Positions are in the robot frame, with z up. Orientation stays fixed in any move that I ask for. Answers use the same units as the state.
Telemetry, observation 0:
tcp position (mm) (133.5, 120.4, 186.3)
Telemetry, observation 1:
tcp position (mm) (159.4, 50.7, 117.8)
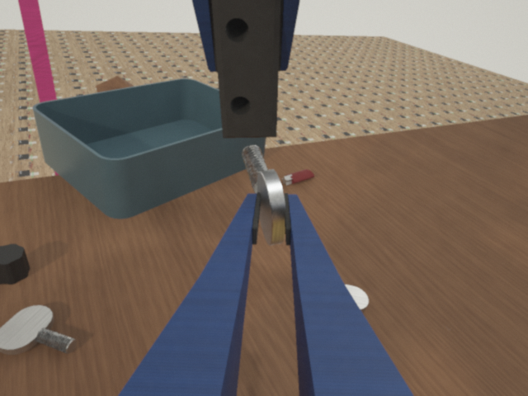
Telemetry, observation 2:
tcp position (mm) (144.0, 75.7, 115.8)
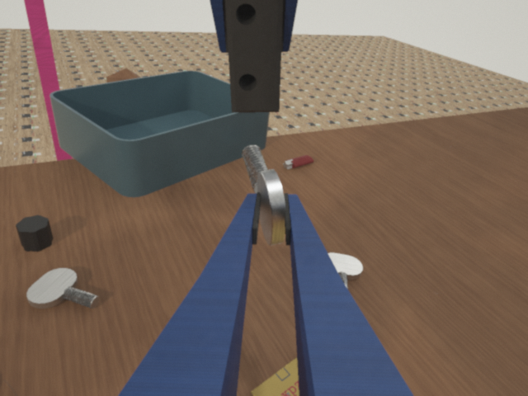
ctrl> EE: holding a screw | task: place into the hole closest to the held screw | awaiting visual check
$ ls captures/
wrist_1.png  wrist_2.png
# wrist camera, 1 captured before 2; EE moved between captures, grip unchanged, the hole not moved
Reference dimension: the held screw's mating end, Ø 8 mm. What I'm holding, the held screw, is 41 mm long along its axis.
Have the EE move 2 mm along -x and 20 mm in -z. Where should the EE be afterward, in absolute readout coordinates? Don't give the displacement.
(142.0, 75.7, 95.8)
